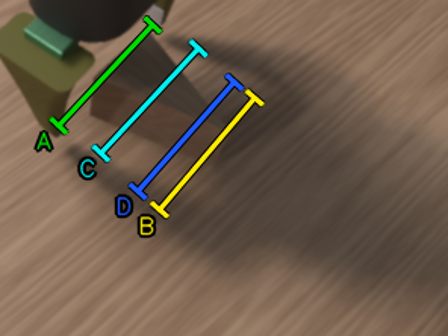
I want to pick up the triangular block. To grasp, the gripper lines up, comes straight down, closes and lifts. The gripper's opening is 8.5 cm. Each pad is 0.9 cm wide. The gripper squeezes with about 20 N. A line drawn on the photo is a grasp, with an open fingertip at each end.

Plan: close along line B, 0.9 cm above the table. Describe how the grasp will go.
It's held firmly, and lifts cleanly.
